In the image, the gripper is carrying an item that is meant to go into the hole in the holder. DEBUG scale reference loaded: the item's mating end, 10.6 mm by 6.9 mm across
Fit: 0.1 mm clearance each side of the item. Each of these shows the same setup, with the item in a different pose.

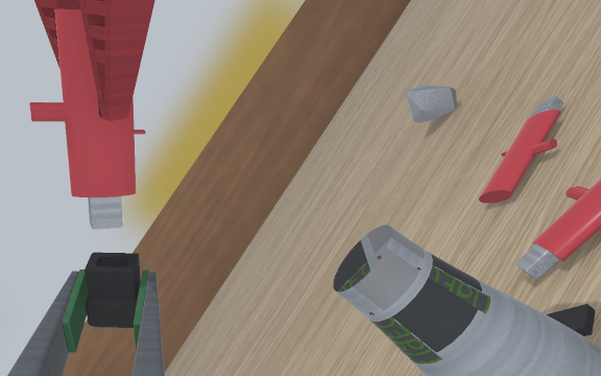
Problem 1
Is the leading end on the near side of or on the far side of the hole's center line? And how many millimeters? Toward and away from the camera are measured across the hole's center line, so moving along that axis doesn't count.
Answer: Far side, 6.5 mm
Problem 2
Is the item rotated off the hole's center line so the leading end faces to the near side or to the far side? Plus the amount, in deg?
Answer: Near side, 8 degrees
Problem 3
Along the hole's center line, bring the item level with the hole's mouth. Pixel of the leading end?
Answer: (109, 253)
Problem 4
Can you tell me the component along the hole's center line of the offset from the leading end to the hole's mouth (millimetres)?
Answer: 10.7 mm

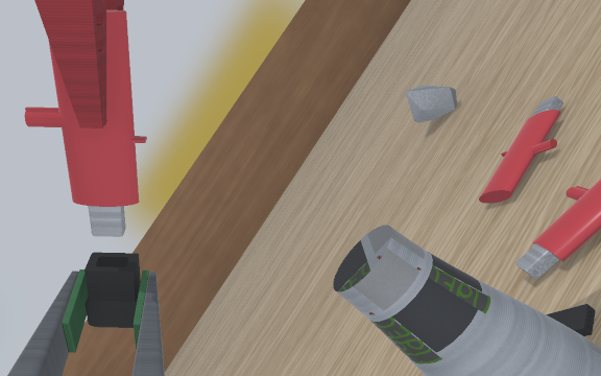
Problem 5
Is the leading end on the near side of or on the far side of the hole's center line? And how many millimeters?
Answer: 0.0 mm
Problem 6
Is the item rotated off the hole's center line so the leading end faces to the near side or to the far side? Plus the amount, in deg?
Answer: 0 degrees
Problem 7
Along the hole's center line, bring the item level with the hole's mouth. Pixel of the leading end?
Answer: (112, 261)
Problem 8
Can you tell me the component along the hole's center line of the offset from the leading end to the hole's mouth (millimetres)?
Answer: 11.3 mm

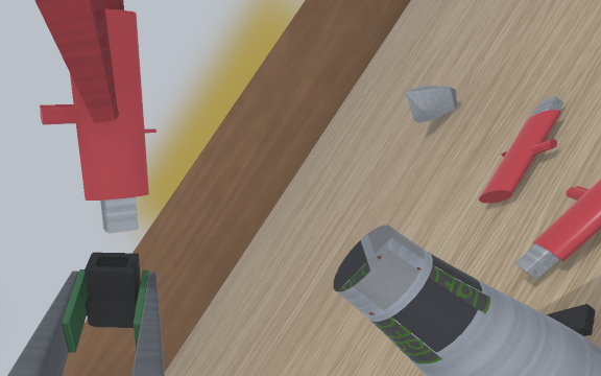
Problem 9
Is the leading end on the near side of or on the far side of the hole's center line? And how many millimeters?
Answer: Far side, 0.3 mm
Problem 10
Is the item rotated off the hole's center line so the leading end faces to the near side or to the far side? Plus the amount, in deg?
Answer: Near side, 13 degrees
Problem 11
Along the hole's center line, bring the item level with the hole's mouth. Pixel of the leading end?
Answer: (123, 260)
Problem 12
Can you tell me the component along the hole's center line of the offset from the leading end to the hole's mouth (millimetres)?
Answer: 11.7 mm

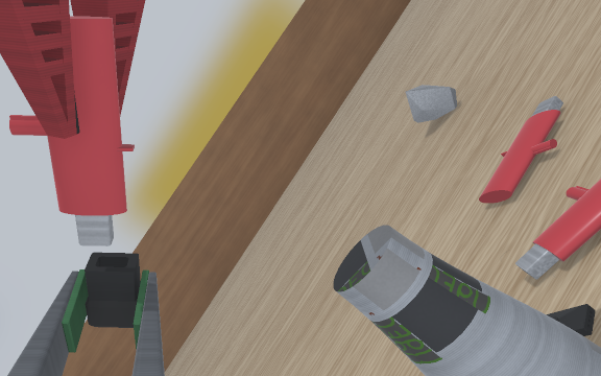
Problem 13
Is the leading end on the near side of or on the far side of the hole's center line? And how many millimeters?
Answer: Near side, 3.4 mm
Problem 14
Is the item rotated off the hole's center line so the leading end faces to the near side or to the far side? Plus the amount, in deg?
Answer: 0 degrees
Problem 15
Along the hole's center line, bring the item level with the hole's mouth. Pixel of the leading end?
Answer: (100, 267)
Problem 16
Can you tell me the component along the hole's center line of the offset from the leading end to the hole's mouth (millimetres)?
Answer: 10.1 mm

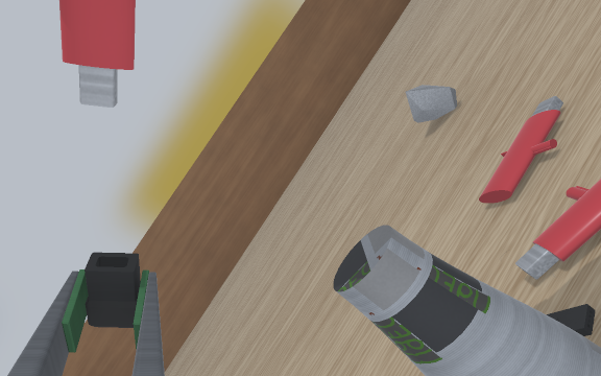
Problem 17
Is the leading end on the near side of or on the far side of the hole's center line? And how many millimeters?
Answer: Far side, 13.0 mm
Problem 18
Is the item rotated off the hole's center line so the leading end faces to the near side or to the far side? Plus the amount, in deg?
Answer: 0 degrees
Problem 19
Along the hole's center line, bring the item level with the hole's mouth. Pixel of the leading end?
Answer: (113, 244)
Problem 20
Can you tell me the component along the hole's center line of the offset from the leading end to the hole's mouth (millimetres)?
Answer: 49.1 mm

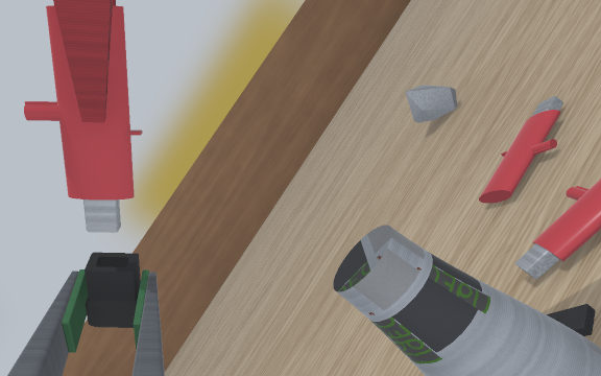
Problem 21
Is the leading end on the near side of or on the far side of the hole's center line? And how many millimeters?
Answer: Far side, 0.4 mm
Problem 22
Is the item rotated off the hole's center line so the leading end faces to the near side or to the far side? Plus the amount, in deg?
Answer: Near side, 8 degrees
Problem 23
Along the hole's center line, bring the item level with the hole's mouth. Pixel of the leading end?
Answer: (107, 261)
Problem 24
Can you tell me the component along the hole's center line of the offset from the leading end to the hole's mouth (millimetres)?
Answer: 12.3 mm

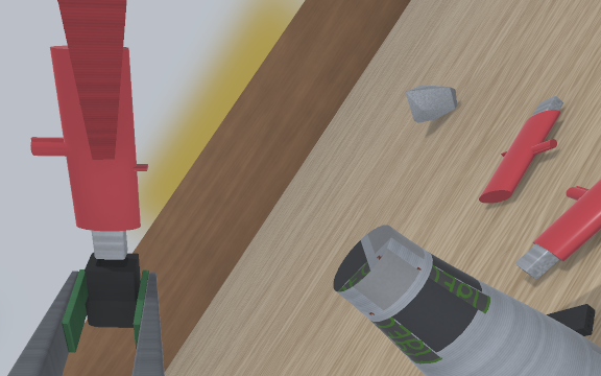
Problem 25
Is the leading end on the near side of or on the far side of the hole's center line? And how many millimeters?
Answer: 0.0 mm
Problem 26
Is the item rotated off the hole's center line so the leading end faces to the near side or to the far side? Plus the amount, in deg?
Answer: 0 degrees
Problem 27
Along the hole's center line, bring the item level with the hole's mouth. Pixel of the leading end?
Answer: (112, 261)
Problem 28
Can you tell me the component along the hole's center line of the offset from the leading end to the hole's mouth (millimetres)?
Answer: 2.8 mm

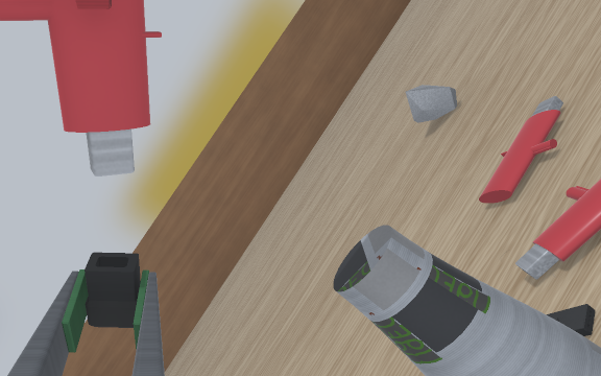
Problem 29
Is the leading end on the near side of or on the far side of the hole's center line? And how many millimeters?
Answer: Near side, 25.5 mm
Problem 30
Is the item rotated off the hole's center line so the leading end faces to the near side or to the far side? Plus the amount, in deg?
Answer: Near side, 2 degrees
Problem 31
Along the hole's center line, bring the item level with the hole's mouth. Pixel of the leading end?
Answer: (125, 301)
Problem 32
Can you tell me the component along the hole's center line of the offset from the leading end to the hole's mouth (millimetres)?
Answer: 40.8 mm
